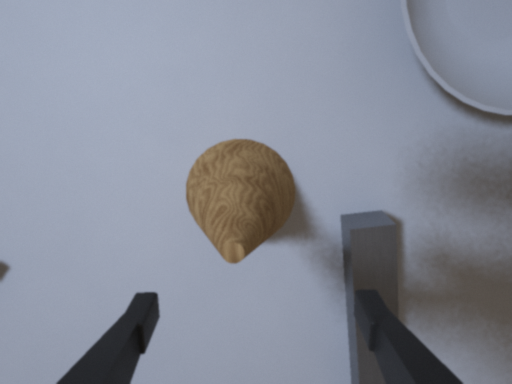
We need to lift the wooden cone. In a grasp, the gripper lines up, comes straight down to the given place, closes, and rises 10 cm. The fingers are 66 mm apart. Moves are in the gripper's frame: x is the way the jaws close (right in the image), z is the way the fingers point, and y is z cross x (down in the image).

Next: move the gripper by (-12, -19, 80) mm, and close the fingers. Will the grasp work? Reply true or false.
false
